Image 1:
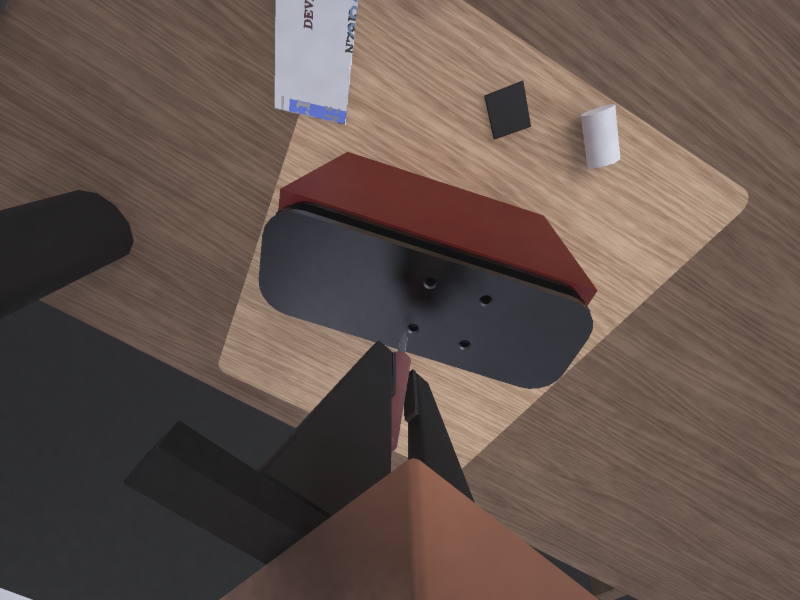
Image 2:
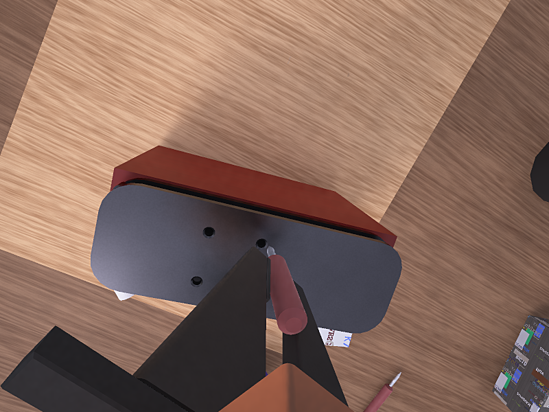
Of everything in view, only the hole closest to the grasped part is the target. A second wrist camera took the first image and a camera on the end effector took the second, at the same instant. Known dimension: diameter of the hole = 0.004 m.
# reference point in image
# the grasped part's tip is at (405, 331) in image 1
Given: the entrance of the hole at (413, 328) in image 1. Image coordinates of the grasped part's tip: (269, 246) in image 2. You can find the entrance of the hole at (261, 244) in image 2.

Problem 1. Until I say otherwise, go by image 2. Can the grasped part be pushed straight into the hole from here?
Not yet. Move the grasped part 0.29 cm left and 0.09 cm towards the camera. Then push it straight in.
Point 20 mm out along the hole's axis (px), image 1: (407, 357)
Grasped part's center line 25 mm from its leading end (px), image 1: (397, 369)
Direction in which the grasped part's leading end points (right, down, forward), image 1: [0.13, -0.49, 0.86]
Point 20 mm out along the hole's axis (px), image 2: (266, 262)
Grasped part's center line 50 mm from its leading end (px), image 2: (287, 305)
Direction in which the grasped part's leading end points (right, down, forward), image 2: [-0.13, -0.26, 0.96]
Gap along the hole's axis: 0.29 cm
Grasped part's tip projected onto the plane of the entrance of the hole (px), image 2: (268, 244)
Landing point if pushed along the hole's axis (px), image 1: (406, 328)
